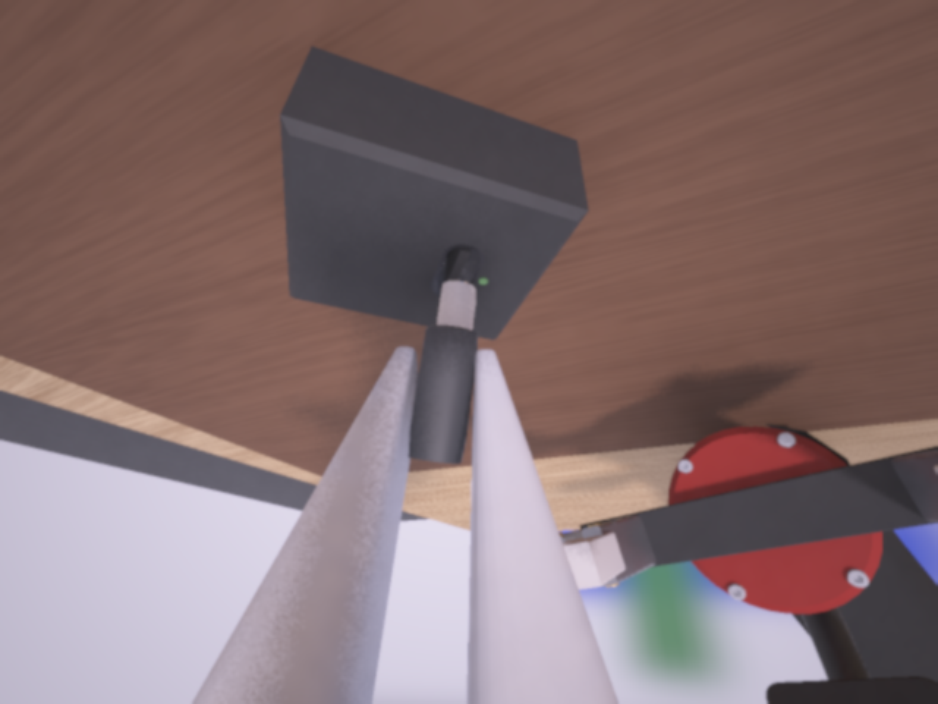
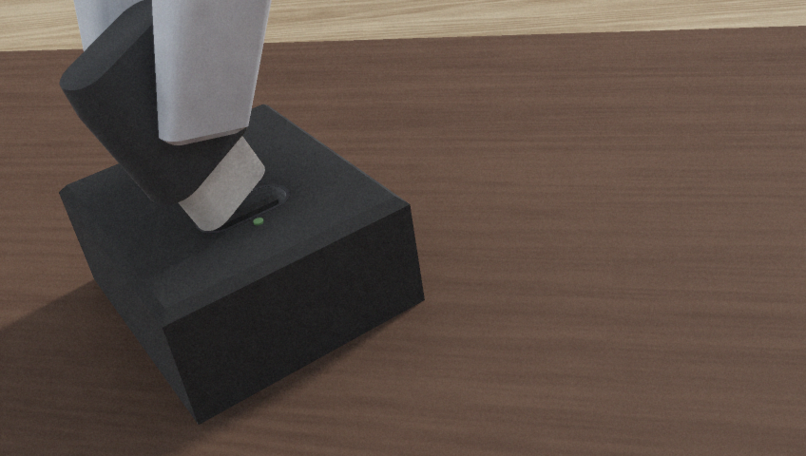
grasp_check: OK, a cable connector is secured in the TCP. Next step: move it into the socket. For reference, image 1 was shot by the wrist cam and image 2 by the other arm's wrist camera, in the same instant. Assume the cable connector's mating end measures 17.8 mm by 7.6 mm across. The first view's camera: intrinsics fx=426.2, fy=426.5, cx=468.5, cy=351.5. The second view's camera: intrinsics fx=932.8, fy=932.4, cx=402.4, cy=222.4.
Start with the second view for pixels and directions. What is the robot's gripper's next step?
Swing the cable connector's rear end 18° right and 6° away from the camera, pivoting on its leading end. Roll it 18° clockwise, as seen from its rear end. Shift the cable connector 1 mm right and 2 mm away from the camera. Then push it straight in.
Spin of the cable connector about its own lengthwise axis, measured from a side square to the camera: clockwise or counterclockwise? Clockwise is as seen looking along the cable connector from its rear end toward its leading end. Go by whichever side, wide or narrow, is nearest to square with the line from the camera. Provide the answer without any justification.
counterclockwise
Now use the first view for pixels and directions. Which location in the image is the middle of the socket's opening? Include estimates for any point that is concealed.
(456, 273)
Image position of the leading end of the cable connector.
(459, 295)
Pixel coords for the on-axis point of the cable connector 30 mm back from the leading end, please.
(442, 420)
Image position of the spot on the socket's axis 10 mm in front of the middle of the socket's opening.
(454, 307)
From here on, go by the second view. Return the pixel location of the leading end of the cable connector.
(232, 196)
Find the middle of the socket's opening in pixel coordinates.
(243, 208)
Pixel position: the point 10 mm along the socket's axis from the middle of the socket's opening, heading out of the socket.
(231, 165)
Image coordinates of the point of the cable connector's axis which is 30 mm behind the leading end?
(143, 82)
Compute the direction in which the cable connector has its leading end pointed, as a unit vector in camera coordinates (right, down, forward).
[0.38, 0.63, 0.67]
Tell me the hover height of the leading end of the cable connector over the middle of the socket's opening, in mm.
5 mm
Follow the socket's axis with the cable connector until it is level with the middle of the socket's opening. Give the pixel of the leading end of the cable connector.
(237, 215)
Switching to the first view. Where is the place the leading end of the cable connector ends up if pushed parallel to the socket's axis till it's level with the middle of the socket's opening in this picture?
(460, 280)
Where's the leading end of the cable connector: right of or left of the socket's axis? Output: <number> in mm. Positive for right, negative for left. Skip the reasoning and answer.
1
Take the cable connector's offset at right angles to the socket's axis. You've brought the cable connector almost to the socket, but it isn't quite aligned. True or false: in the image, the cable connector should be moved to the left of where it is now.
True
